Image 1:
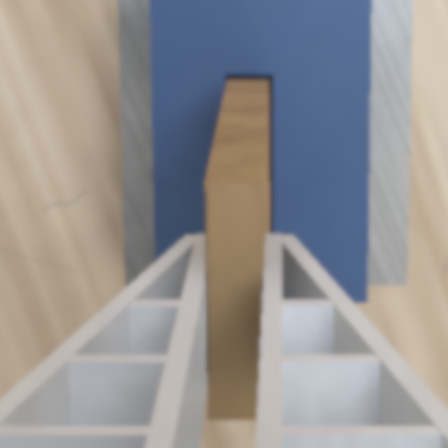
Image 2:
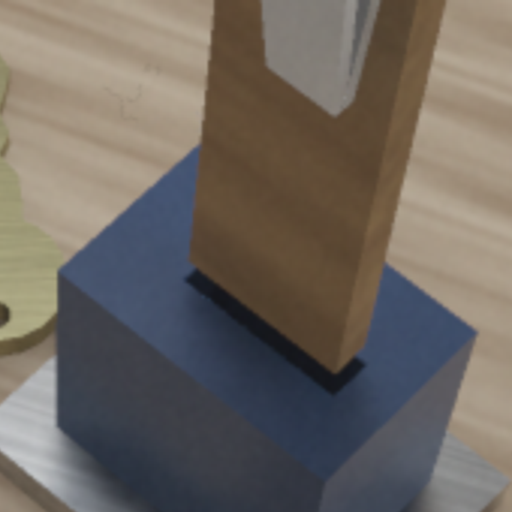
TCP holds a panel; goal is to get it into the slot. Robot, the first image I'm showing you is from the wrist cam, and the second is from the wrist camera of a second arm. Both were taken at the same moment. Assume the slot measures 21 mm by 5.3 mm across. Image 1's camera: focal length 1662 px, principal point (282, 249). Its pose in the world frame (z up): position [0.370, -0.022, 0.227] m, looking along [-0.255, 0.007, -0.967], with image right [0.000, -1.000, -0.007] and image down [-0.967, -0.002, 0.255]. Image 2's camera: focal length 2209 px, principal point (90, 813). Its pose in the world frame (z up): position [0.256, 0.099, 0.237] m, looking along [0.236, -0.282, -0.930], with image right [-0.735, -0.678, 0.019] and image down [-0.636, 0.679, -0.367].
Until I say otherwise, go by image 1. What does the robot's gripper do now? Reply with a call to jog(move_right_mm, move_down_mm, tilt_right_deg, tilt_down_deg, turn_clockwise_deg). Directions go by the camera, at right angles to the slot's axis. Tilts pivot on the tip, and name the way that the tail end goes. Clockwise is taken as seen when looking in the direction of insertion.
jog(0.0, 0.3, 0, 0, 0)
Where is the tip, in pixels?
(248, 168)
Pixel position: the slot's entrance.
(249, 165)
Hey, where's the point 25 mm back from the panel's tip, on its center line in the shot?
(243, 219)
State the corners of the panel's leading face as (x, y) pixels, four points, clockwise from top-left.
(227, 79), (269, 79), (269, 254), (228, 254)
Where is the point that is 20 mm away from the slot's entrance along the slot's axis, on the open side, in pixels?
(244, 204)
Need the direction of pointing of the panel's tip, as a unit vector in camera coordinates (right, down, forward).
[0.00, -0.25, 0.97]
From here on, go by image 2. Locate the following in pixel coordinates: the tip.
(275, 304)
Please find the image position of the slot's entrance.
(274, 321)
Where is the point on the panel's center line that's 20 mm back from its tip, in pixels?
(295, 183)
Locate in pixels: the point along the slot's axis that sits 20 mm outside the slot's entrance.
(294, 204)
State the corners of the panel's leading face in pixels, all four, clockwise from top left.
(188, 262), (217, 235), (364, 347), (335, 375)
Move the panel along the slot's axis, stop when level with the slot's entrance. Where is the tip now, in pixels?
(273, 320)
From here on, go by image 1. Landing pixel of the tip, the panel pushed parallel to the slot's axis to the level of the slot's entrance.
(249, 163)
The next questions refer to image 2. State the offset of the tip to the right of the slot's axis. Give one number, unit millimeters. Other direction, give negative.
-0.2
